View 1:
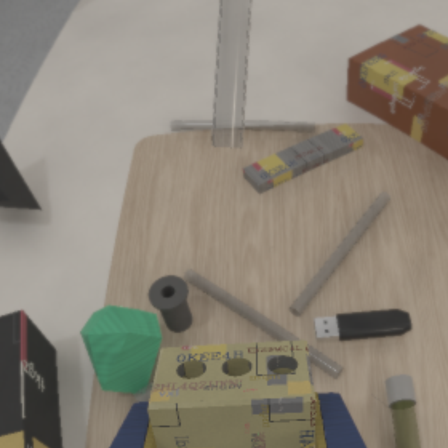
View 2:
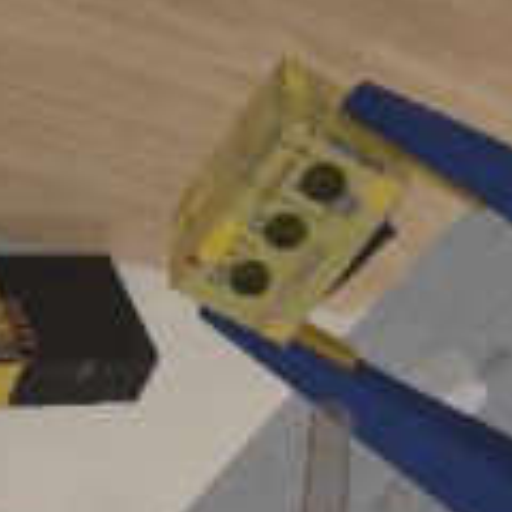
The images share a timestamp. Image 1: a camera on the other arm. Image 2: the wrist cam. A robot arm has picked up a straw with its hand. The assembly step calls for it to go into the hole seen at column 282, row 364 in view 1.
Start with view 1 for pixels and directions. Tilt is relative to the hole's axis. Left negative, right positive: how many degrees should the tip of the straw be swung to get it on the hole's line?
7°

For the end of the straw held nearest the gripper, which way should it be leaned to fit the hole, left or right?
left

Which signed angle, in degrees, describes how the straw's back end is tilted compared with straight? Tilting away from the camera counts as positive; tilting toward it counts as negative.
+11°

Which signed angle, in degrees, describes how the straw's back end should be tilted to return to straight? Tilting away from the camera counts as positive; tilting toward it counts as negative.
-11°

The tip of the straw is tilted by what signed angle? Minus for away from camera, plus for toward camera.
+11°

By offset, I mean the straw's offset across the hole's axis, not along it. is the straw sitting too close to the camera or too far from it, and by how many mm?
too close to the camera, 3.3 mm

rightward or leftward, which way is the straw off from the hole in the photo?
leftward

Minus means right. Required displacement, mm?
-11.2 mm
